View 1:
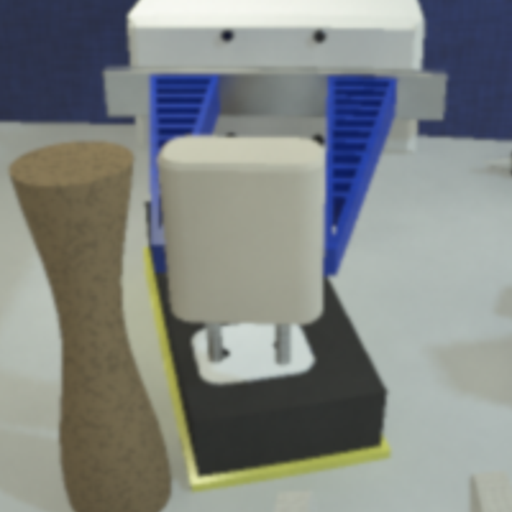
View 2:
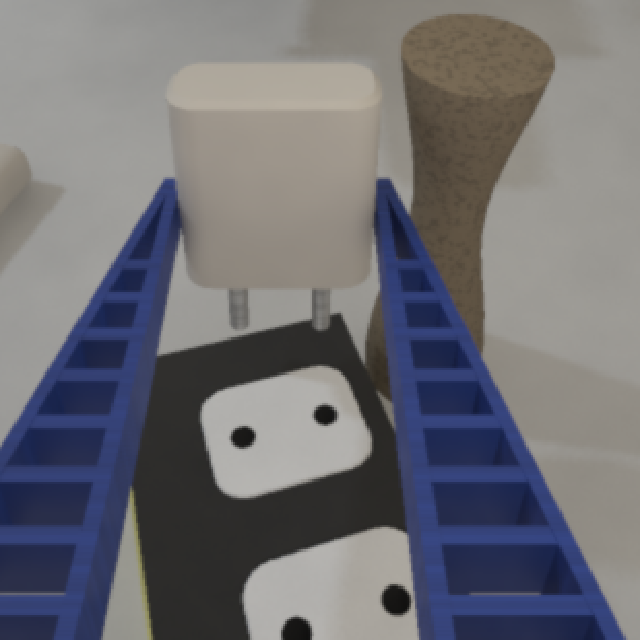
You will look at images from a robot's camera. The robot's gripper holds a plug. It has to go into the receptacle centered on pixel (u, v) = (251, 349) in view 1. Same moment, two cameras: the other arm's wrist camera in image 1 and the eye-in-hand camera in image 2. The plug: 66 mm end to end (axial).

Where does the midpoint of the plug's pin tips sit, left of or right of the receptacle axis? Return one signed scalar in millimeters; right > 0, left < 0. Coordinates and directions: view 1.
-1
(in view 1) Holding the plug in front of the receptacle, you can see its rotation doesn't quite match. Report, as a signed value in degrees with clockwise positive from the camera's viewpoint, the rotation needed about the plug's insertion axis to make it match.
-17 degrees
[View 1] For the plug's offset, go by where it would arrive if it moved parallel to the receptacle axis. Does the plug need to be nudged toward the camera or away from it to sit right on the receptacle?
Away from it
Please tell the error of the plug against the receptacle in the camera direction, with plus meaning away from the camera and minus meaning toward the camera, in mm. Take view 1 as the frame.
-19 mm
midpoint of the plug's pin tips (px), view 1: [249, 360]
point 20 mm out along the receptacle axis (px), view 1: [250, 296]
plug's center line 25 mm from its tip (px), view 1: [246, 288]
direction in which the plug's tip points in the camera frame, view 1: [-0.01, 0.86, 0.52]
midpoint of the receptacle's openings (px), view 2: [284, 425]
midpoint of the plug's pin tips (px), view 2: [280, 324]
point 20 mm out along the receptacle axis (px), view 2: [282, 366]
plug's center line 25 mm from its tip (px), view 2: [278, 244]
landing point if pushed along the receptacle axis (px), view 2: [281, 357]
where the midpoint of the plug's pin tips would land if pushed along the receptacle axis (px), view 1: [250, 390]
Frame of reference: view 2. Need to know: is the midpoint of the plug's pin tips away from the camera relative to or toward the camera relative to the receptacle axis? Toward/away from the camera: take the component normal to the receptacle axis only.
away
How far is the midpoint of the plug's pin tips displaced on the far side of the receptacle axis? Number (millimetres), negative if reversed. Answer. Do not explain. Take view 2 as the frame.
19
